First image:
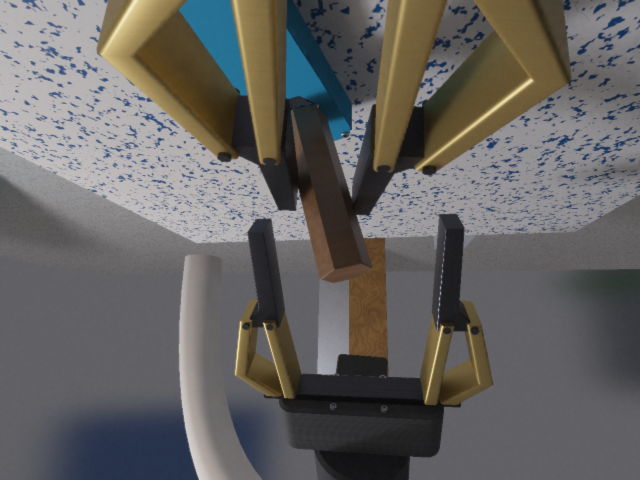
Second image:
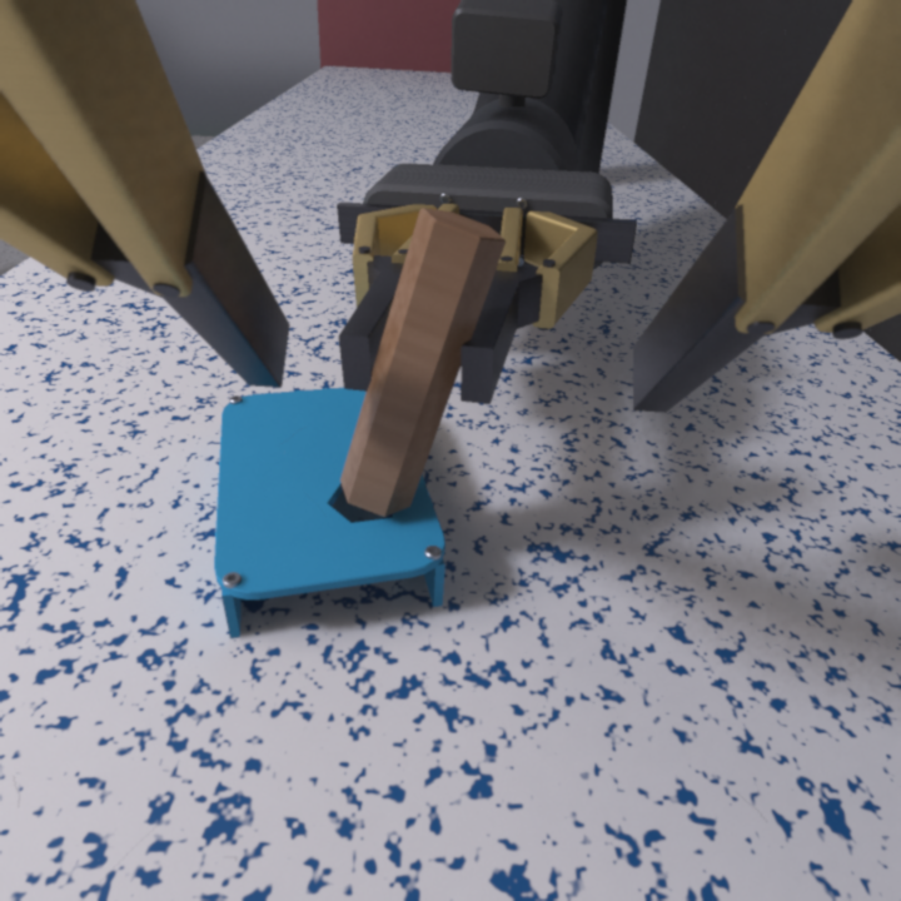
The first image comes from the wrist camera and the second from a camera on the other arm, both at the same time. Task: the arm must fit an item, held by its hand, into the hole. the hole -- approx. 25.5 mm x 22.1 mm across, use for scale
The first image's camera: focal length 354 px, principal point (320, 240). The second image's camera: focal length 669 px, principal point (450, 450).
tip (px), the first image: (304, 120)
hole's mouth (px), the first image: (298, 111)
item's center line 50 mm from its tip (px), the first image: (325, 196)
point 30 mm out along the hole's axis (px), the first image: (296, 160)
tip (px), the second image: (374, 494)
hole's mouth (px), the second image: (366, 498)
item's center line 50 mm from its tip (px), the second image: (418, 360)
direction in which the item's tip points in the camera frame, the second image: [-0.32, 0.83, 0.46]
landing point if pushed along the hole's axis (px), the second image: (374, 504)
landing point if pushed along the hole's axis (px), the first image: (304, 113)
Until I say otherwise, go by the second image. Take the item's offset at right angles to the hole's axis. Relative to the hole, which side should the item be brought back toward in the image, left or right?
Left
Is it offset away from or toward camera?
Toward
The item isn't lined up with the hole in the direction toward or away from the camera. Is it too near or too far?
Too near
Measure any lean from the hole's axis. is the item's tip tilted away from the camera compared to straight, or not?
no
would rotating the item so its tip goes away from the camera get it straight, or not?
yes
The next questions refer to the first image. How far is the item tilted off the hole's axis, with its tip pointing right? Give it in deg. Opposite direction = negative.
-14
